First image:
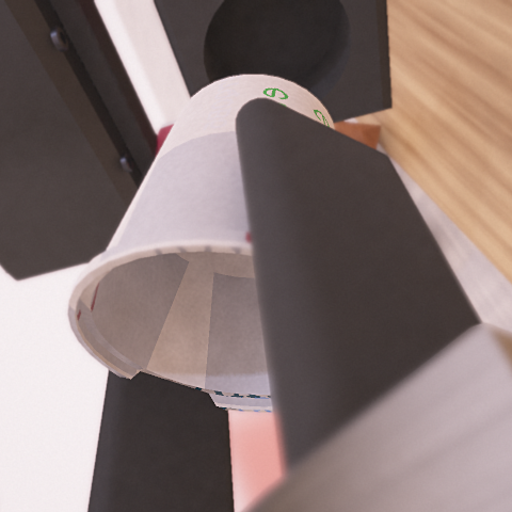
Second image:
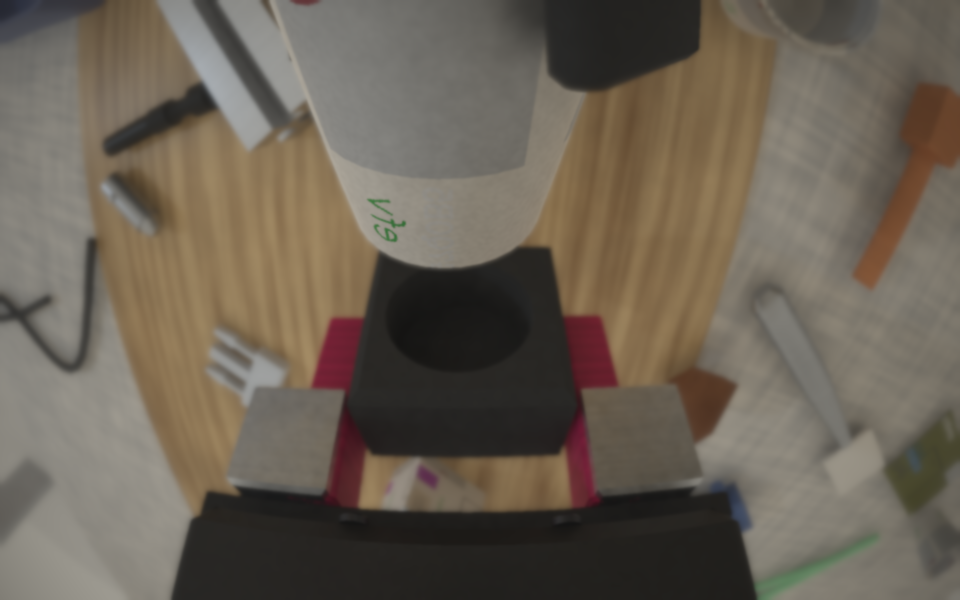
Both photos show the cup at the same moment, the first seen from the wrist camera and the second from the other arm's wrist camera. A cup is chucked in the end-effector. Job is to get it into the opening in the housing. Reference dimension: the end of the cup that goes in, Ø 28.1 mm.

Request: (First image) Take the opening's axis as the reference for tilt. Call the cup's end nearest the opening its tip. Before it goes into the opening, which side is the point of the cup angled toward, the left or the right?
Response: It's angled toward the right.
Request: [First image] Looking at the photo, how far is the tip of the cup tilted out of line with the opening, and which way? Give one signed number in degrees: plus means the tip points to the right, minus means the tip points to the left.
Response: 6°
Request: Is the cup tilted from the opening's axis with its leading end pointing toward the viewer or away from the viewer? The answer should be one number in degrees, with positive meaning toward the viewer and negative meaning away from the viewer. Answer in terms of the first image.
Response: 3
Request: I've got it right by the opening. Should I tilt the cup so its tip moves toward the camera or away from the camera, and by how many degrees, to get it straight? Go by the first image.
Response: Tip away from the camera, 3°
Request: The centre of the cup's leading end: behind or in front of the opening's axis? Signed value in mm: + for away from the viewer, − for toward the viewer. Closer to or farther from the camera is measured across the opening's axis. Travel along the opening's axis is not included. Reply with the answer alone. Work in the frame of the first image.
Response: 0.5
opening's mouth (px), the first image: [275, 54]
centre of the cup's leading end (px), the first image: [252, 148]
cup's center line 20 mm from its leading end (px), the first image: [241, 235]
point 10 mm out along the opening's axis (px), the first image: [278, 78]
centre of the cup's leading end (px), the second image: [447, 197]
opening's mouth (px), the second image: [459, 310]
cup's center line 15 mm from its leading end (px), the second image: [446, 111]
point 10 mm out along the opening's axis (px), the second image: [457, 275]
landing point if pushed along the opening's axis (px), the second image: [456, 330]
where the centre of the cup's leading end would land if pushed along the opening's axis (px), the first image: [250, 59]
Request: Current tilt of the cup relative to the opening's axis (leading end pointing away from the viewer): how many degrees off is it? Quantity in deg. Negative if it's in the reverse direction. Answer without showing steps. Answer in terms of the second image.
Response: 7
